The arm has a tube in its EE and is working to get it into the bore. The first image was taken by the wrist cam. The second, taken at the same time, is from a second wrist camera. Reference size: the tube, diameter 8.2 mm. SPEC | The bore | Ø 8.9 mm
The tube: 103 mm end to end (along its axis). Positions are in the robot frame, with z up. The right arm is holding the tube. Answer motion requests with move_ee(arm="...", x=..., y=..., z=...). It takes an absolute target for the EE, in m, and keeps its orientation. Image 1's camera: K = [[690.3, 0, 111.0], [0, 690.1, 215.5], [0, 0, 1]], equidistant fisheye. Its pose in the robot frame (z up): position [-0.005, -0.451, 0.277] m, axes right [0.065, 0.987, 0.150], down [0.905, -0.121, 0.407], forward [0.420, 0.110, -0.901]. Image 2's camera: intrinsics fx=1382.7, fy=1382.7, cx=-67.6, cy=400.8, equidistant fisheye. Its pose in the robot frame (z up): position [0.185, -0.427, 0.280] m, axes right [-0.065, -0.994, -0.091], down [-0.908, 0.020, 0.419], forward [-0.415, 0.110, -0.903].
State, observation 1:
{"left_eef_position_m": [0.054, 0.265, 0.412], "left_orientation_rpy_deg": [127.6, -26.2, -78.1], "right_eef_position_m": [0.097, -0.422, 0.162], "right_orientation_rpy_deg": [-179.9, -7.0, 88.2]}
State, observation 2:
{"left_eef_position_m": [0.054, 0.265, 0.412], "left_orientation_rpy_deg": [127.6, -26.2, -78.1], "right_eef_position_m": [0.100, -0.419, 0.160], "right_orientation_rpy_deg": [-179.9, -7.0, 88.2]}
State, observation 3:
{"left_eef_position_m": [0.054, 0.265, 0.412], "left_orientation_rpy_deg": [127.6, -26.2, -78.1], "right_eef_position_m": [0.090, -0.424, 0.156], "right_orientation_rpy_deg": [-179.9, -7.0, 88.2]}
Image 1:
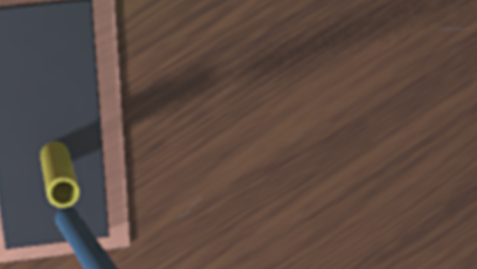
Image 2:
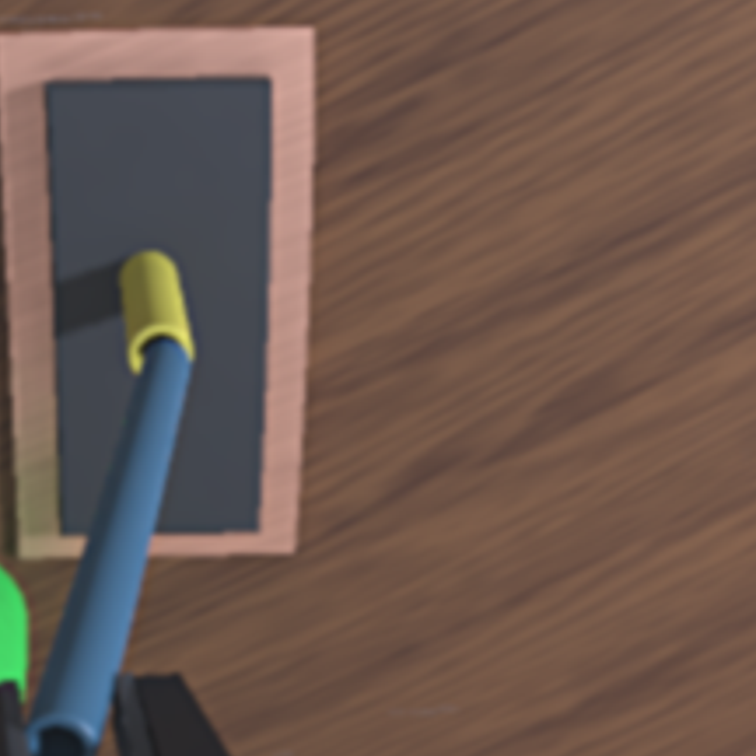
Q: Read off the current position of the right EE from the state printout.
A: [0.090, -0.424, 0.156]
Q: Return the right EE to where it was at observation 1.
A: move_ee(arm="right", x=0.097, y=-0.422, z=0.162)
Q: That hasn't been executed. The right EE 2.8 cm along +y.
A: move_ee(arm="right", x=0.090, y=-0.396, z=0.156)
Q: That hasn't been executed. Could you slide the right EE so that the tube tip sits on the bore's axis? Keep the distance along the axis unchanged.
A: move_ee(arm="right", x=0.086, y=-0.424, z=0.156)
